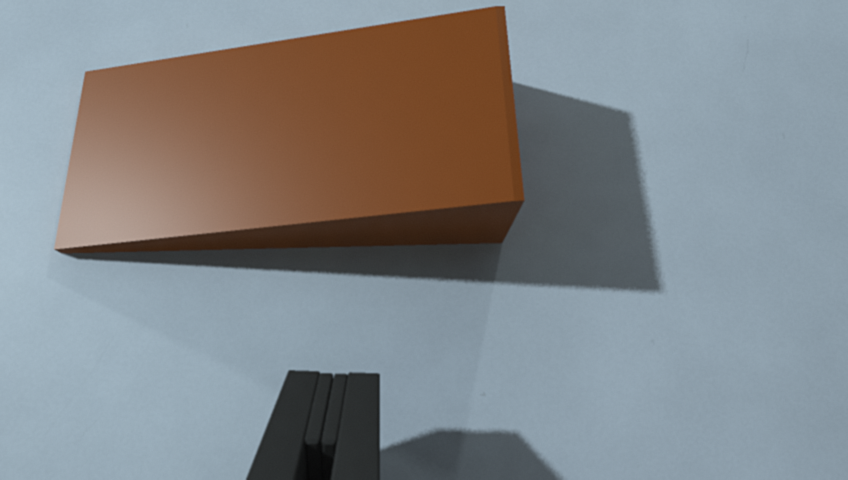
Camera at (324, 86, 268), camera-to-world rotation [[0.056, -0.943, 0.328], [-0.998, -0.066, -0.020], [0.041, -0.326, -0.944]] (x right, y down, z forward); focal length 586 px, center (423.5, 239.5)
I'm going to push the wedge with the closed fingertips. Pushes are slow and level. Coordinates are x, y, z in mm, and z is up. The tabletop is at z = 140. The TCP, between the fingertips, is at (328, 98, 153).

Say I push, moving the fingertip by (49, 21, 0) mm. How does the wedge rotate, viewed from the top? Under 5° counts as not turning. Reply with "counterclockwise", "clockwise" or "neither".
clockwise

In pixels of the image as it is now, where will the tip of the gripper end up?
(260, 171)

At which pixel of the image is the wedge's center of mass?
(341, 139)

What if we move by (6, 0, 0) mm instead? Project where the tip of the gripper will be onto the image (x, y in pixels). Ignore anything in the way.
(338, 385)

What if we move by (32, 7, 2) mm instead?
(314, 248)
